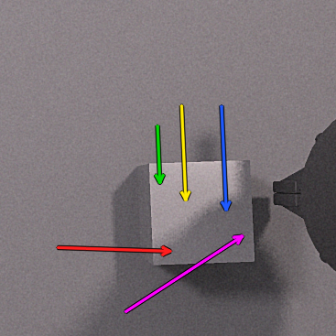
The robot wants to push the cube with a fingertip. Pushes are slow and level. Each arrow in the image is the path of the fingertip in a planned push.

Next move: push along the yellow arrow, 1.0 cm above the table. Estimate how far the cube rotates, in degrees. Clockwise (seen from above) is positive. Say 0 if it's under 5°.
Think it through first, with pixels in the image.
The push goes from (181, 105) to (185, 199).
In the image, it goes mostly down.
The center of mass is at (192, 210). Projected to the push's height, it's at (187, 209).
The push's line passes through the center of mass.
Pushing down, through the center of mass, slides it with almost no turn.
Answer: 0
